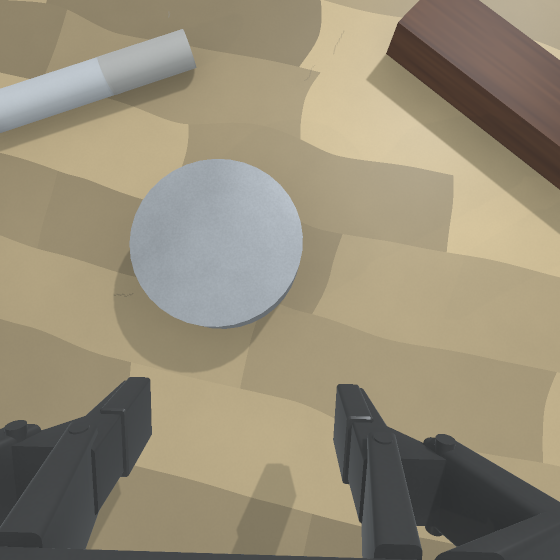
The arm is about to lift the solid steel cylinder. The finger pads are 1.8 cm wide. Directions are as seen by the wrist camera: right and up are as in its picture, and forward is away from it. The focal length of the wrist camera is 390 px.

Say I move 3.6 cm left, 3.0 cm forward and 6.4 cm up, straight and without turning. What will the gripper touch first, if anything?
The solid steel cylinder

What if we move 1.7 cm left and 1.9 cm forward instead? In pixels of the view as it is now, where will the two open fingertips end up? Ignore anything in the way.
(123, 390) and (283, 395)
